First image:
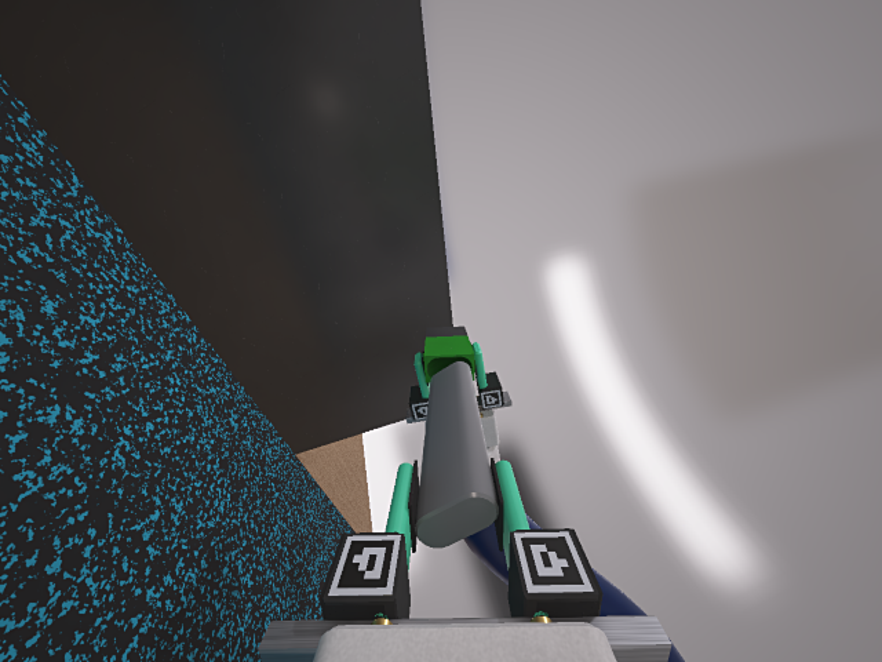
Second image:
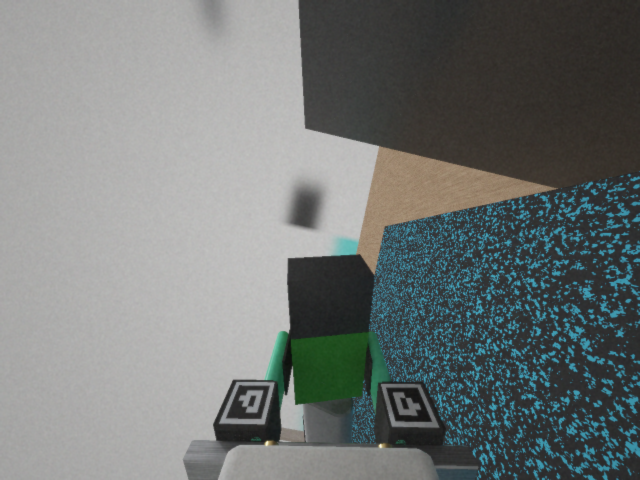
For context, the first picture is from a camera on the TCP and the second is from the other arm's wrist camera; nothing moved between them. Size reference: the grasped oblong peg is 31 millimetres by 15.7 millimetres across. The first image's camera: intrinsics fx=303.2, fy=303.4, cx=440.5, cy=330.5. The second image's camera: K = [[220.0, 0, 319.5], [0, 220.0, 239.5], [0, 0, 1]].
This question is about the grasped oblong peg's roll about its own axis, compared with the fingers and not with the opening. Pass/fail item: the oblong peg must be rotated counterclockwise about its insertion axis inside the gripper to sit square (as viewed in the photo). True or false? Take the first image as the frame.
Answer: False

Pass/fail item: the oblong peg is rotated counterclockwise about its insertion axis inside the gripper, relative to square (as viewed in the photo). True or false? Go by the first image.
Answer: True

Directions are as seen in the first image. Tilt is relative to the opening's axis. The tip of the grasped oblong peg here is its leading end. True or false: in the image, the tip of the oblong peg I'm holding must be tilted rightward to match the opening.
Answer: False

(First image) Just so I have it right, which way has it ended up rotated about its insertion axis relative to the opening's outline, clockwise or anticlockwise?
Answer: Anticlockwise

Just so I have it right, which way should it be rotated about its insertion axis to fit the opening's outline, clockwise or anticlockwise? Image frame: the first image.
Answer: Clockwise

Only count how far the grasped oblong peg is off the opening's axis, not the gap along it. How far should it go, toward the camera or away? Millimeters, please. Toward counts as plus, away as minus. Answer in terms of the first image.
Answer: +3 mm
